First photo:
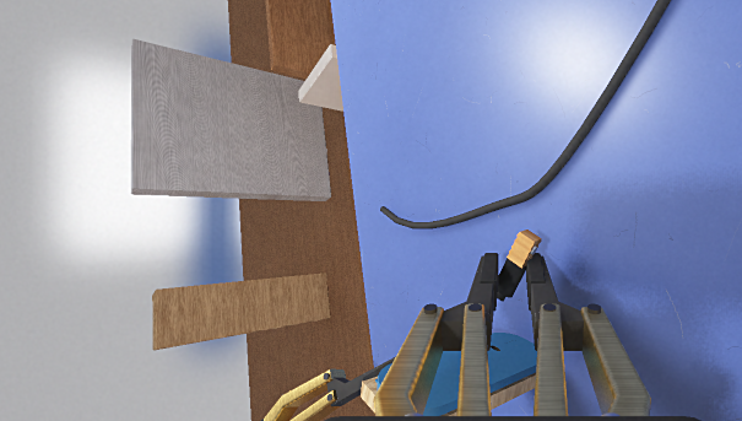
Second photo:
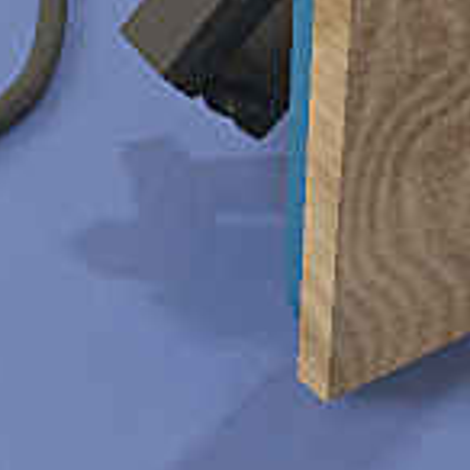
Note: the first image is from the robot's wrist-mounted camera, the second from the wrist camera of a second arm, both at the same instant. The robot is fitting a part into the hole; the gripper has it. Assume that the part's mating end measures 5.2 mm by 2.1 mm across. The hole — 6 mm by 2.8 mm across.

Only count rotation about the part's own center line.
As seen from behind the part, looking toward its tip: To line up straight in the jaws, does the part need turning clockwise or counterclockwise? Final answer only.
counterclockwise
